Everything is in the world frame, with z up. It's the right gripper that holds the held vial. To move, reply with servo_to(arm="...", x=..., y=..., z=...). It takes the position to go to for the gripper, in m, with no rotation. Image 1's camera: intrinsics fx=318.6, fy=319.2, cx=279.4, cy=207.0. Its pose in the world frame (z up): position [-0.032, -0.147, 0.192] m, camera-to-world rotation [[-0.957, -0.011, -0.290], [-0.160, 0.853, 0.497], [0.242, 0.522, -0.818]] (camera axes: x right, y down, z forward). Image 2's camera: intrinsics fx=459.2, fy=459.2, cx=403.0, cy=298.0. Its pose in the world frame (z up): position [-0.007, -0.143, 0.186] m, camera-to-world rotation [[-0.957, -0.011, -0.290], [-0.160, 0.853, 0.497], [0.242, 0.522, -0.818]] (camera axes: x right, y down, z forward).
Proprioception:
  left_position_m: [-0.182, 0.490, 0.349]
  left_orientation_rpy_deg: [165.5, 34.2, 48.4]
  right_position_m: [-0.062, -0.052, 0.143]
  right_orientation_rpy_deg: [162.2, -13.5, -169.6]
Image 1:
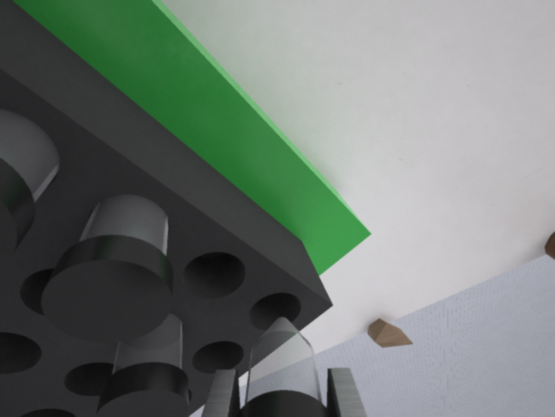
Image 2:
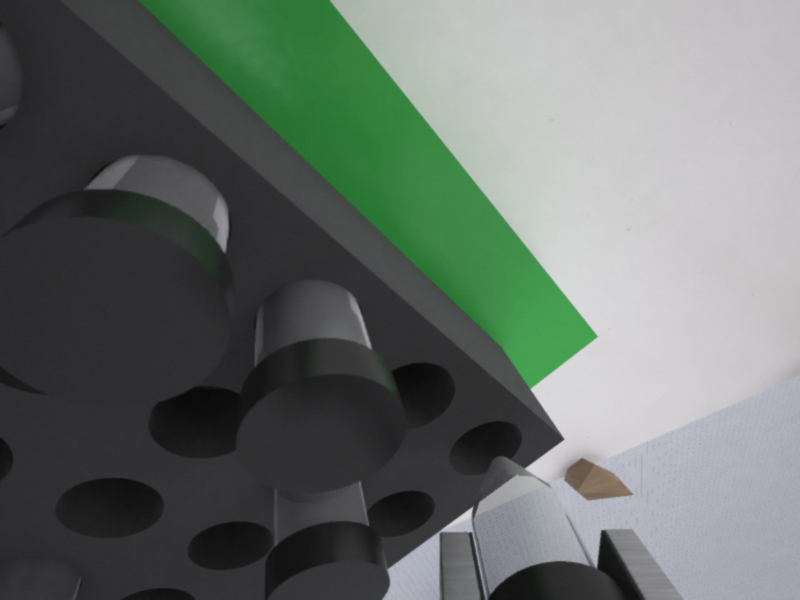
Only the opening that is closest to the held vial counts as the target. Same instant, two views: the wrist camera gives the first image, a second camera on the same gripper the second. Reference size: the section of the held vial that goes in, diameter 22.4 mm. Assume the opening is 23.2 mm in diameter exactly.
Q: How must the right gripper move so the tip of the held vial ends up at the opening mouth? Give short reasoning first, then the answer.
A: Now at [-0.062, -0.052, 0.143]
Move by [0.001, 0.002, -0.008]
x: -0.062 + 0.001 = -0.061
y: -0.052 + 0.002 = -0.050
z: 0.143 - 0.008 = 0.135
Answer: servo_to(arm="right", x=-0.061, y=-0.050, z=0.135)
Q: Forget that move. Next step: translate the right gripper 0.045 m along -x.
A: servo_to(arm="right", x=-0.107, y=-0.052, z=0.143)
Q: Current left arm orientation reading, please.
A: [165.5, 34.2, 48.4]
